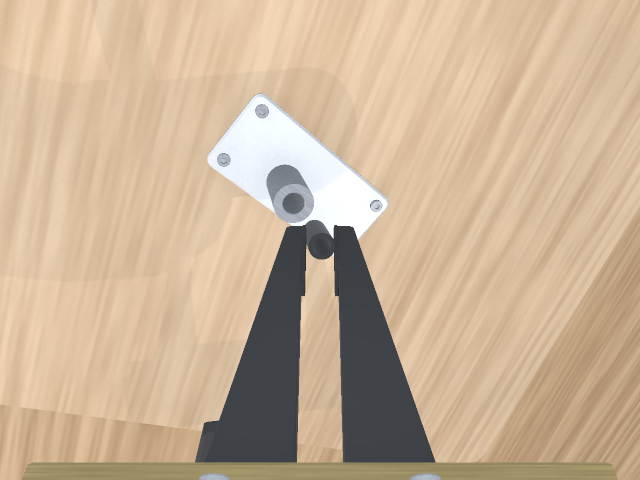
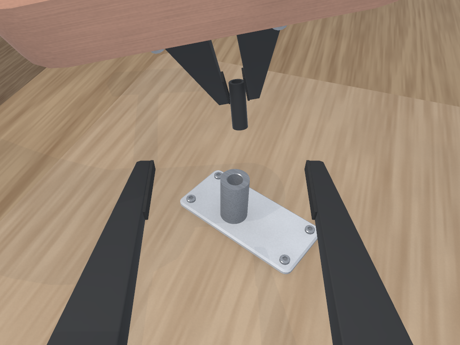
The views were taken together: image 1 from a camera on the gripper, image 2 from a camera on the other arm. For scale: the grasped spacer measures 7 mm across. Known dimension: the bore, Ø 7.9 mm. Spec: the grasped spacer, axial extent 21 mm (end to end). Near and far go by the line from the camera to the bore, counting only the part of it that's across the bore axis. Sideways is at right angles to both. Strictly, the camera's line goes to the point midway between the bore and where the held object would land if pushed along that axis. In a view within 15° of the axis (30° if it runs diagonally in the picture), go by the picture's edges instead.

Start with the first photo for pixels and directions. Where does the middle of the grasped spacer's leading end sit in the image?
[314, 231]
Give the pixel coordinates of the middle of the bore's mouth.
[293, 203]
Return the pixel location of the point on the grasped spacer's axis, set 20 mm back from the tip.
[321, 245]
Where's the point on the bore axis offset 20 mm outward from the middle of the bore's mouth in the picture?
[303, 224]
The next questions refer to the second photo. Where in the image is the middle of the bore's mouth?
[235, 179]
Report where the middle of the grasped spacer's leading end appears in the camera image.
[240, 126]
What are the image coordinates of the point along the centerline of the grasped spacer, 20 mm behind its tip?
[236, 84]
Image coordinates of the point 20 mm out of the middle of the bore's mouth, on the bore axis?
[236, 149]
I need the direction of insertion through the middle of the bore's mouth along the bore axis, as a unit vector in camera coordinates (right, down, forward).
[-0.02, 0.71, 0.70]
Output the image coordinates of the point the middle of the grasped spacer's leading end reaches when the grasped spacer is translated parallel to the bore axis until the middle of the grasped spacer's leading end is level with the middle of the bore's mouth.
[238, 176]
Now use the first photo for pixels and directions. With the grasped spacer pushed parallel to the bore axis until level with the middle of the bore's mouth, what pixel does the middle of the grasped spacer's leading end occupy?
[298, 197]
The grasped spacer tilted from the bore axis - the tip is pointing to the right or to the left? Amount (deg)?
0°
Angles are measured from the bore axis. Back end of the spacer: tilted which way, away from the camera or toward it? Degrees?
Toward the camera, 13°
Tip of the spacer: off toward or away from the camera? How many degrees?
Away, 13°
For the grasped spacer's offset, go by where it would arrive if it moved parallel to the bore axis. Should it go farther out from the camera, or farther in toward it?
Farther out from the camera, 1 mm.
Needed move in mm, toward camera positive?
-1 mm
